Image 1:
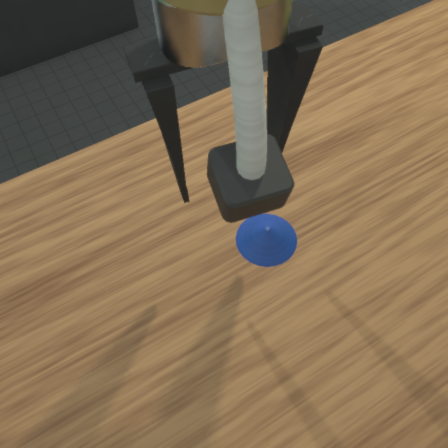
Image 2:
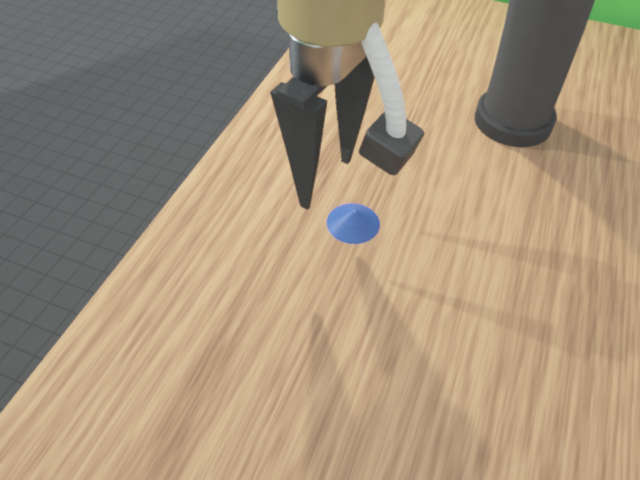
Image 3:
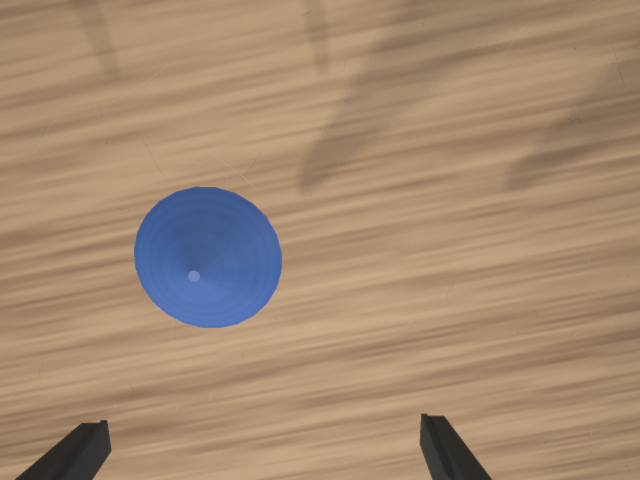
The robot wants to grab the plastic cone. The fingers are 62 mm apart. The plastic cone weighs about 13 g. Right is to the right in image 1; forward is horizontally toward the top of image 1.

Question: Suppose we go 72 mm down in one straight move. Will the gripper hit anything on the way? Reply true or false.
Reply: true
